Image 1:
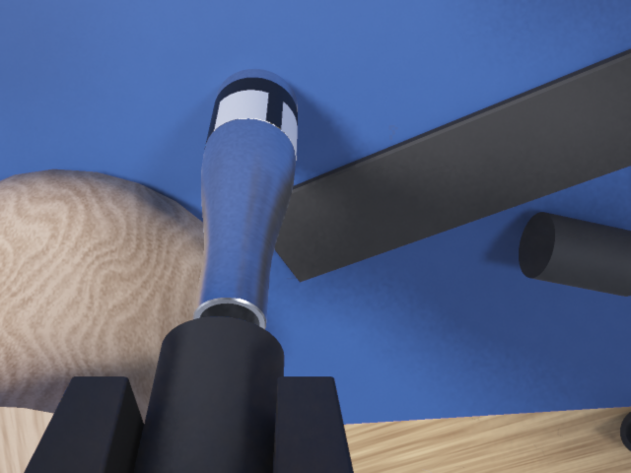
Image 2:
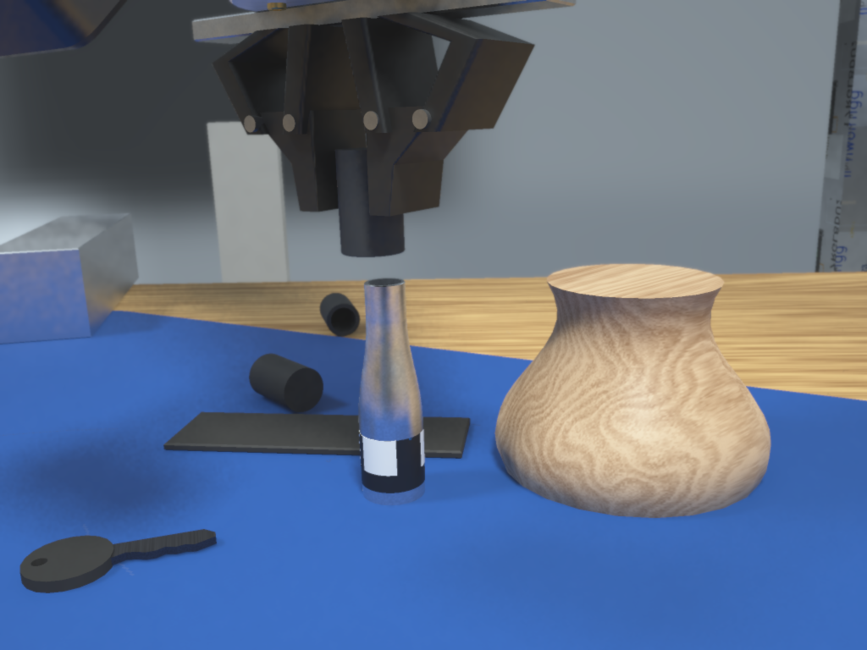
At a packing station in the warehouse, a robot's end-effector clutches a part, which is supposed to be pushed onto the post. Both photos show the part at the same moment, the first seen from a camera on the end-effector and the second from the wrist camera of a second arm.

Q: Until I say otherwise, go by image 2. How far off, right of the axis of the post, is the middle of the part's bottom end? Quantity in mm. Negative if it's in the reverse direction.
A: -2.9
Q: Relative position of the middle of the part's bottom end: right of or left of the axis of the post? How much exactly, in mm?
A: left, 2.9 mm
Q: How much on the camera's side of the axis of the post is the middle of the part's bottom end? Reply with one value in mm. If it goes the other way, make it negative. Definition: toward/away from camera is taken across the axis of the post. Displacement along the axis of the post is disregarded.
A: 3.0
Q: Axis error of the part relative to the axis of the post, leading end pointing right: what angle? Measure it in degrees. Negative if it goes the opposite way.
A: 0
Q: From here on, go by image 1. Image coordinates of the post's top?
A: (229, 323)
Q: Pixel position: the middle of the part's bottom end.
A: (223, 354)
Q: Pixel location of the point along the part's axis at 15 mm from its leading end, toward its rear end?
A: (211, 448)
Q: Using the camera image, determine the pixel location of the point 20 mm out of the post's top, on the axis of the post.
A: (215, 435)
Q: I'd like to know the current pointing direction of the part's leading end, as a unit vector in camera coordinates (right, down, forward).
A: [0.00, -0.68, 0.73]
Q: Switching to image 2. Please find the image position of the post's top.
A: (384, 281)
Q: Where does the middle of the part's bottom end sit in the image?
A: (373, 252)
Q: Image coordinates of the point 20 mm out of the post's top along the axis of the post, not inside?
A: (381, 212)
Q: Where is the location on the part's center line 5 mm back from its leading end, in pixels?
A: (372, 234)
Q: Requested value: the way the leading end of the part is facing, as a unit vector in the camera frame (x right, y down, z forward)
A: [0.03, 0.97, 0.25]
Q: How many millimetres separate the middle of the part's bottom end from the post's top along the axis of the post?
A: 9.3 mm
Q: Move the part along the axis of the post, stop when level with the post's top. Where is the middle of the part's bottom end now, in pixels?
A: (374, 284)
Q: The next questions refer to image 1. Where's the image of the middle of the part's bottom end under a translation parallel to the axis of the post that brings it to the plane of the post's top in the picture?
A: (229, 306)
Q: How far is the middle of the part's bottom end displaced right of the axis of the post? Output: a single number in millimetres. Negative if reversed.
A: -0.4
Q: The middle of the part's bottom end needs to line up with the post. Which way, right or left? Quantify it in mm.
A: right, 0.4 mm
